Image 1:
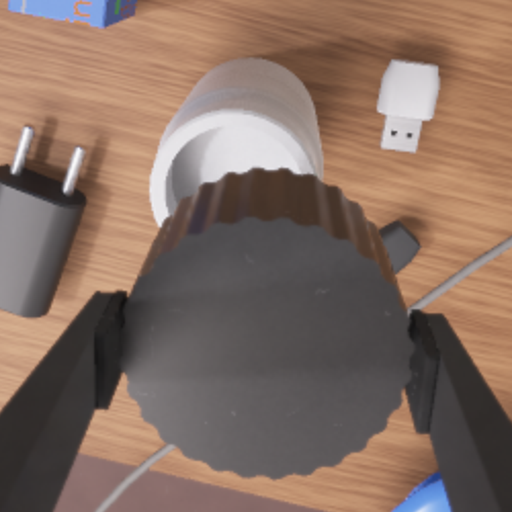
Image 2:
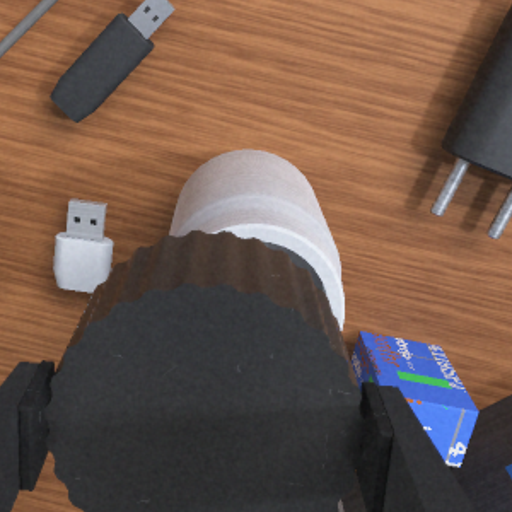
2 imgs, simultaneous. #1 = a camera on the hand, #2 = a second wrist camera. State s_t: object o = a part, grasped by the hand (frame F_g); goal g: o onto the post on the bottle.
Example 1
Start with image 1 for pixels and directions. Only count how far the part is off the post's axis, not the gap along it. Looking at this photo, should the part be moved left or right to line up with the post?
It should be moved left.

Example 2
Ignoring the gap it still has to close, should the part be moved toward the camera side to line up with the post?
Yes

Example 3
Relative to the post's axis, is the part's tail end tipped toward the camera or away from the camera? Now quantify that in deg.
0°

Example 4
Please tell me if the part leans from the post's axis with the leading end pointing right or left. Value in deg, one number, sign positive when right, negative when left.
0
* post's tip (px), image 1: (233, 194)
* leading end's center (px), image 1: (267, 284)
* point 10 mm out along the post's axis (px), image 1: (231, 206)
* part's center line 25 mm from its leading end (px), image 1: (264, 342)
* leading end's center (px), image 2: (208, 358)
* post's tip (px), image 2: (253, 312)
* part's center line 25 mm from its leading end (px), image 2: (203, 420)
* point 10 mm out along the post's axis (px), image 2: (254, 329)
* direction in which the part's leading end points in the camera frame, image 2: [0.08, -0.32, 0.94]
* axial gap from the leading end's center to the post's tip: 41.0 mm
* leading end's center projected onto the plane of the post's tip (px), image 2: (212, 286)
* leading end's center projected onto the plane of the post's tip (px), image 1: (271, 219)
